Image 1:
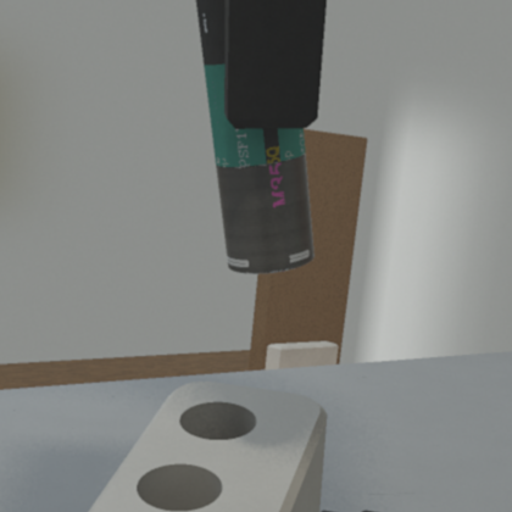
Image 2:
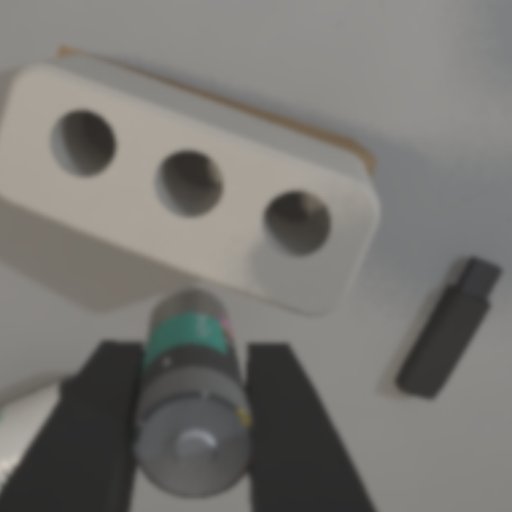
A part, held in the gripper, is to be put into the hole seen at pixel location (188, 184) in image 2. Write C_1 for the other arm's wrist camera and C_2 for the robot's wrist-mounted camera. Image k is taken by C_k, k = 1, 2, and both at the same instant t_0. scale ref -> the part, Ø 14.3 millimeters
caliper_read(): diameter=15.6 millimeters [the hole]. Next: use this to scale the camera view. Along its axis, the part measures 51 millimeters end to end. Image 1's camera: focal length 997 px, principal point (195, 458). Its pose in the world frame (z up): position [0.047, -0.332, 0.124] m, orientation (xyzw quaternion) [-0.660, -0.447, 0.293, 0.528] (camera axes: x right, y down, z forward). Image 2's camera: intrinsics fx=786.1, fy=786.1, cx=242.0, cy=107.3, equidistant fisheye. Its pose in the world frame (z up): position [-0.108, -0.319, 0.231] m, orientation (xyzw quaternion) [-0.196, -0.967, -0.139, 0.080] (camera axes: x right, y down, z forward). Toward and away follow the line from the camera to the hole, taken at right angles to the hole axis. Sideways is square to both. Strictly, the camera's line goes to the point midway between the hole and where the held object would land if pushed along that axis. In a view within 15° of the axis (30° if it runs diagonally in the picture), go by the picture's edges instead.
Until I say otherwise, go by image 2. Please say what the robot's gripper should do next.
Tilt the part's tail end 4.9 degrees to the left and 9.8 degrees away from the viewer, pivoting on its tip. Shift the part 10.9 mm to the left and 12.5 mm toward the viewer. Then slide it straight in.
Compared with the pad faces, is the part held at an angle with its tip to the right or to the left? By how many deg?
2.9 degrees left
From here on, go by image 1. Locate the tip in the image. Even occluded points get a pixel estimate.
(271, 263)
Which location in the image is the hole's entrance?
(179, 486)
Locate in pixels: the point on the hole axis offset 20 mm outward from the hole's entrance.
(178, 389)
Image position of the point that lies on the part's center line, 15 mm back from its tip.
(261, 170)
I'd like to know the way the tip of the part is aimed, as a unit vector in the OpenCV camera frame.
[0.13, 0.90, 0.40]
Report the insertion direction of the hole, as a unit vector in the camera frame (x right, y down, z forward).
[0.00, 0.85, 0.53]
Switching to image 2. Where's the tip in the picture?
(189, 325)
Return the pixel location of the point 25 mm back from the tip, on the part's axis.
(191, 374)
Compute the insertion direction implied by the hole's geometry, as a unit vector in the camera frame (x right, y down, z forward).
[0.07, -0.14, 0.99]
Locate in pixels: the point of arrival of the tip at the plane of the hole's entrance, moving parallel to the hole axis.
(213, 252)
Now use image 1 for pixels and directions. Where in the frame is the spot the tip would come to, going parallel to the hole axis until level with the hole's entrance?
(262, 468)
